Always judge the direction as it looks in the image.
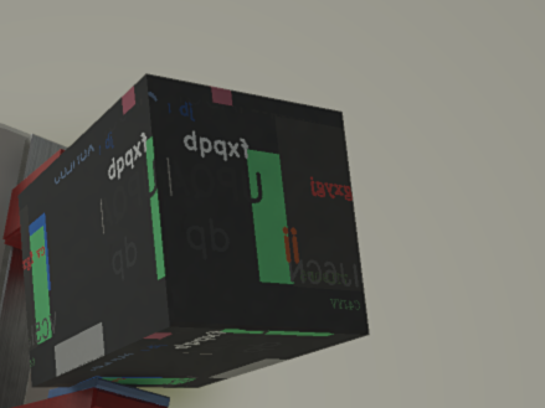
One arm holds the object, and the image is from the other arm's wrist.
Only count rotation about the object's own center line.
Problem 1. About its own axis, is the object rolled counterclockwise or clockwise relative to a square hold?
counterclockwise

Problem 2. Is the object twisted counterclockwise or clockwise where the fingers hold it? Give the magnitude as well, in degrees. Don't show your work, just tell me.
counterclockwise, 14 degrees
